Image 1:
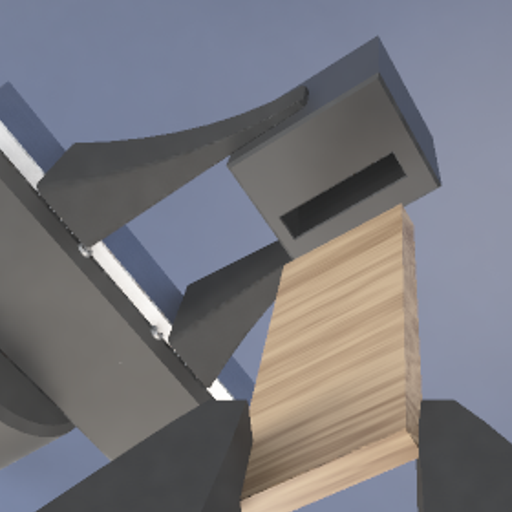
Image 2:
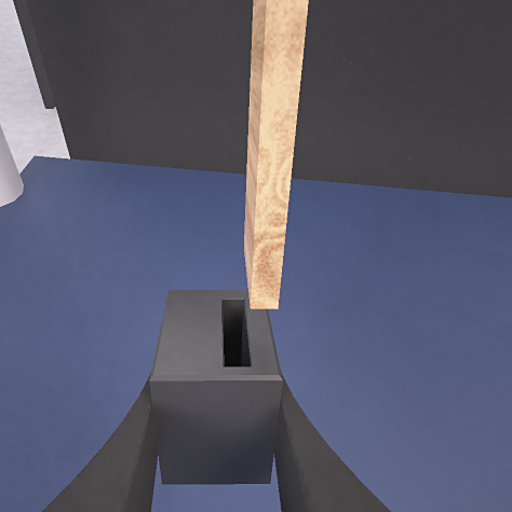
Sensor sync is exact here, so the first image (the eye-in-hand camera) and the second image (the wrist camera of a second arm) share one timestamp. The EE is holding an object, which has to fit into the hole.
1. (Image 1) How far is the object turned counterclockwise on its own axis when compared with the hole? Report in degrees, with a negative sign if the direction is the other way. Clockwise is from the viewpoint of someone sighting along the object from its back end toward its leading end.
-0.8

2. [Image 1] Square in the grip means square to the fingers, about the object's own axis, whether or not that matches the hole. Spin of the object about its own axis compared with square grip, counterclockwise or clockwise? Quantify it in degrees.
28.9° counterclockwise

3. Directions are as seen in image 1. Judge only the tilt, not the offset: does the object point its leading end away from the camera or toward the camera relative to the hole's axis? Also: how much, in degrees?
0.6° toward

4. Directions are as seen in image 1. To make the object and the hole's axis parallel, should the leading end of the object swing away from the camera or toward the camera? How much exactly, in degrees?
0.6° away

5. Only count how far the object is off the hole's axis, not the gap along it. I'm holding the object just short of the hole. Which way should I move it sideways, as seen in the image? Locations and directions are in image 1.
Left.

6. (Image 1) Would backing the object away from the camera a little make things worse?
Yes
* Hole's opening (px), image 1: (342, 196)
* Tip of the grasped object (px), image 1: (347, 245)
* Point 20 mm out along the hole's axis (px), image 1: (340, 224)
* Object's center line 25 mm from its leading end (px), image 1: (343, 288)
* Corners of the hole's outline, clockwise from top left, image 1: (280, 217), (392, 152), (406, 175), (295, 238)
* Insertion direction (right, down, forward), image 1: [-0.02, -0.59, 0.81]
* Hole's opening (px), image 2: (235, 328)
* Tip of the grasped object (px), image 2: (258, 274)
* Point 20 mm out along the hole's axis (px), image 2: (236, 270)
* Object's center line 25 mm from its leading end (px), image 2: (264, 185)
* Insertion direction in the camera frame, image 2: [-0.01, 0.84, 0.55]
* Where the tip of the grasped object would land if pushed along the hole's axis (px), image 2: (255, 330)
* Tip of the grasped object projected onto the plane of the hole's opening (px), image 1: (349, 217)

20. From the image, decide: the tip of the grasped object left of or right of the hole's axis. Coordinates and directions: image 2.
Right

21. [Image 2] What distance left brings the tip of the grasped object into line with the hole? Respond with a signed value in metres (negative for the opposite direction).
0.0063
